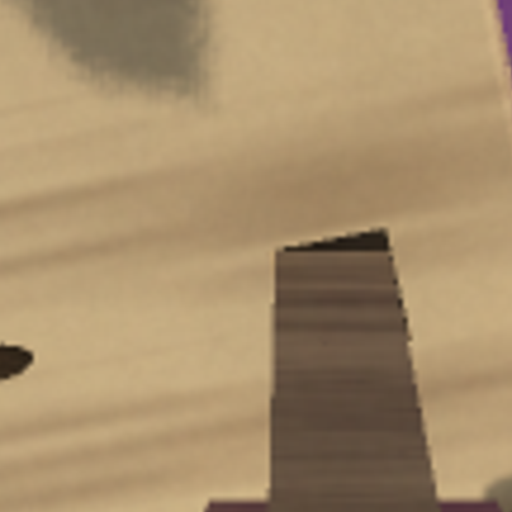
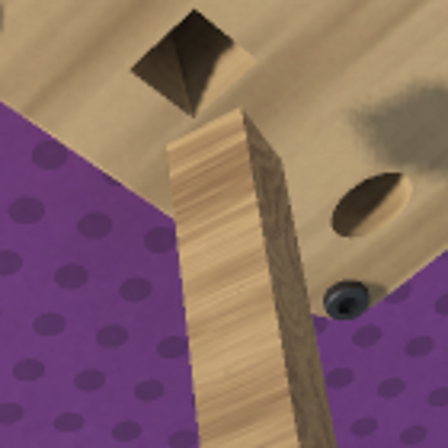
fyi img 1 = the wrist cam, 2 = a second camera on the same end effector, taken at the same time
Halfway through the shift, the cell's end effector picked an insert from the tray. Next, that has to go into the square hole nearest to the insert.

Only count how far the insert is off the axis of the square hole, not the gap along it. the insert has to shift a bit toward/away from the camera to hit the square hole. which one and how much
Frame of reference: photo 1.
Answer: away, 3.4 mm

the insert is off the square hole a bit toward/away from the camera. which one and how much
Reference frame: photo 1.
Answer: toward, 3.4 mm

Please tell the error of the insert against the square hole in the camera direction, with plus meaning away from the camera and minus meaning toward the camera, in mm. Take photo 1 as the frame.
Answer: -3.4 mm

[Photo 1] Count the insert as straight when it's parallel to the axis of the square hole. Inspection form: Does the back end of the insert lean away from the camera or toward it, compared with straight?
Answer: The back end leans 3.2° toward the camera.

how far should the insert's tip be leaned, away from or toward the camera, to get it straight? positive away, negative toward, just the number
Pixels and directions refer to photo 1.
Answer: -3.2°

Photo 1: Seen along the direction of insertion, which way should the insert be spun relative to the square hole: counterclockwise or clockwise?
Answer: It should be spun counterclockwise.

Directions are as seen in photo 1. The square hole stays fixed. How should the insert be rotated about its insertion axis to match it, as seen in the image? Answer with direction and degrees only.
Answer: counterclockwise 13.2 degrees

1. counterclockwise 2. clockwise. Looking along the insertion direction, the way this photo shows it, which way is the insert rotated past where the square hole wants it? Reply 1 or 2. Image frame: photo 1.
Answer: 2

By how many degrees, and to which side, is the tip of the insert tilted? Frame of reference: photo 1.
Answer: 4.9° to the left
